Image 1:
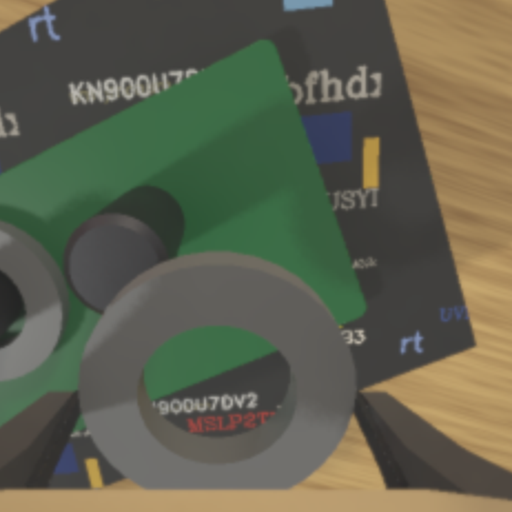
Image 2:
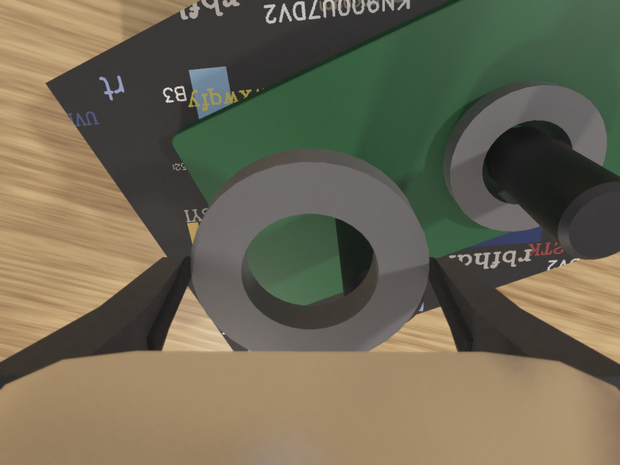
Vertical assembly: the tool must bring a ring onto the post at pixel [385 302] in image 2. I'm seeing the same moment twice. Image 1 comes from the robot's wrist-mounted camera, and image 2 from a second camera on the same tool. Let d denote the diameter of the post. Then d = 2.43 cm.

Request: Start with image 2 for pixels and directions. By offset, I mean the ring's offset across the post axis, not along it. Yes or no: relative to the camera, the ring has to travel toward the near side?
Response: No
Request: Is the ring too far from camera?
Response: No
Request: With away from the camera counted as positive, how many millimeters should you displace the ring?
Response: 25.4 mm
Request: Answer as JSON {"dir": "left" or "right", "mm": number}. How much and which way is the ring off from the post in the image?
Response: {"dir": "left", "mm": 18.8}
